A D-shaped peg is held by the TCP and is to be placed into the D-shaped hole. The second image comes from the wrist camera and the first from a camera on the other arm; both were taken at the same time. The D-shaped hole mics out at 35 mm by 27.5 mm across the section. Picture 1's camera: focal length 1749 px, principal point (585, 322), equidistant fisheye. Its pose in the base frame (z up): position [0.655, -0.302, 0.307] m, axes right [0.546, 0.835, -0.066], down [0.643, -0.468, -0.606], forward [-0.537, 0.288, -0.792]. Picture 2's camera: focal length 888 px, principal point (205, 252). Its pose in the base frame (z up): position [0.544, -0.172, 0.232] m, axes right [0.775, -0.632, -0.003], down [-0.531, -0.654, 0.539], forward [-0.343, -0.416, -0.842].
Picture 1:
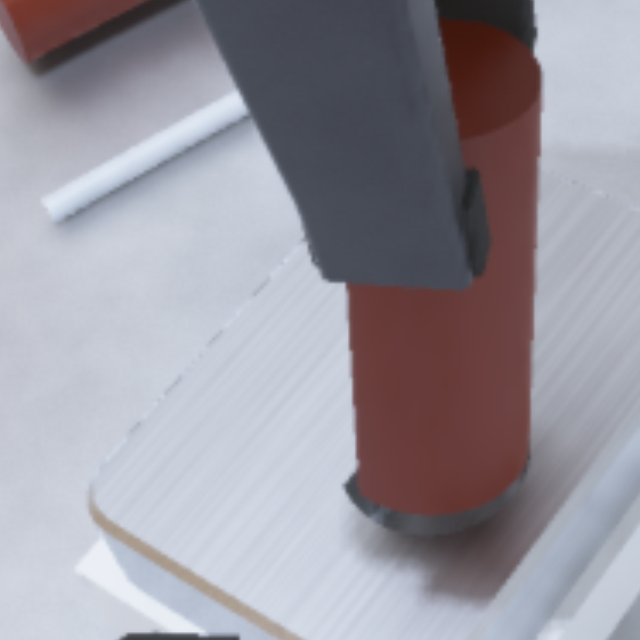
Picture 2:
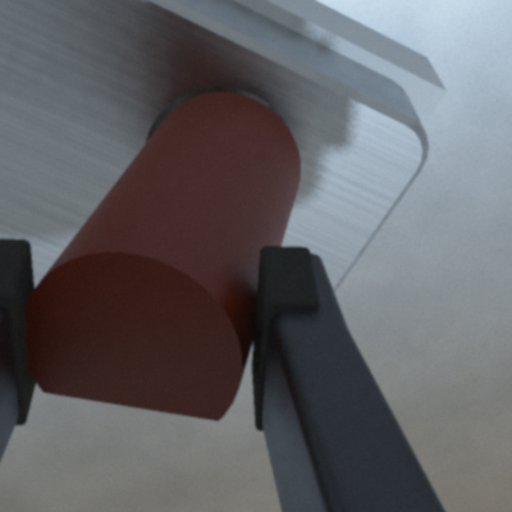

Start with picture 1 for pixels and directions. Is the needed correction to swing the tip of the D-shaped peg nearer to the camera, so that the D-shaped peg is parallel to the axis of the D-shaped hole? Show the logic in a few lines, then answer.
If it were straight, the D-shaped peg would be seen about 35° from end-on
It's seen about 44° from end-on
Its tail end leans 44 - 35 = 9° further from the camera, so its tip points nearer to the camera
=> No

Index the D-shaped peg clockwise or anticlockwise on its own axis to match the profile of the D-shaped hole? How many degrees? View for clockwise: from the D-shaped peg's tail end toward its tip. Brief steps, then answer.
Across its tip, its midline runs from (356, 432) to (507, 453)
Matched to the D-shaped hole, that would run from (370, 411) to (494, 475)
So it's rolled about 25° anticlockwise
=> Clockwise, 25°

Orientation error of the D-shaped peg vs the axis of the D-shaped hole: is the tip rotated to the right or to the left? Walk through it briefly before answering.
Tip at (431, 443)
30 mm back along its center line: (429, 316)
If it were straight, that would be at (406, 342)
The difference has a component of 28.5 px to the right
At about 6.1 px/mm, that's 28.5 / 6.1 = 4.7 mm
Its tail end leans asin(4.7 / 30) = 9° that way, so its tip points to the left
=> Left

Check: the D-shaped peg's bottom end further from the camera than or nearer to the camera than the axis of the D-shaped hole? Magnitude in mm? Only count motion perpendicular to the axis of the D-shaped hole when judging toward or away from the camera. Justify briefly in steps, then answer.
Picture 1: tip at (431, 443), D-shaped hole at (434, 452)
Picture 2: tip at (225, 166), D-shaped hole at (219, 158)
Let g be the gap along the axis, d the offset away from picture 1's camera, and s the offset to the right in picture 1
s ≈ 0.0 mm
In picture 1 it looks 1.7 mm out along the axis: 0.56 g + 0.83 d = 1.7
In picture 2 it looks 1.3 mm across the axis (right is positive): -0.95 d - 0.33 s = 1.3
Solving: g = 5.1 mm, d = -1.4 mm
=> Nearer, 1.4 mm

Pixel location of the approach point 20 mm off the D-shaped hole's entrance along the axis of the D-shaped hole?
(418, 388)

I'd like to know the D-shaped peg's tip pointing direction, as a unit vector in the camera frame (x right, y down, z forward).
[-0.05, 0.75, 0.66]

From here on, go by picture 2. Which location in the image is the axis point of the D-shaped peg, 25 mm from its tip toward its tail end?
(202, 211)

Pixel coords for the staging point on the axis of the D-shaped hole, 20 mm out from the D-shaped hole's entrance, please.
(220, 200)

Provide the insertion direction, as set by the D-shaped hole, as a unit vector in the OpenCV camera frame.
[0.00, -0.54, 0.84]

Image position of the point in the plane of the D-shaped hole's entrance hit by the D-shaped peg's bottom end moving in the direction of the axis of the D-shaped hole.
(224, 156)

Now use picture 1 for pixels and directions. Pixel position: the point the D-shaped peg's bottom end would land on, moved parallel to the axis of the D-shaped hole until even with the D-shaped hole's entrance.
(435, 458)

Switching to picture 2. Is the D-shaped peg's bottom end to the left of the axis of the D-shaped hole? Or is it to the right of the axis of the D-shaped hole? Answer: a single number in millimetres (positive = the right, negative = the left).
1.3

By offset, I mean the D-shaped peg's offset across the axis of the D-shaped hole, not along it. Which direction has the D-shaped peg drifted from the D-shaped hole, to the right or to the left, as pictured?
It has drifted to the right.
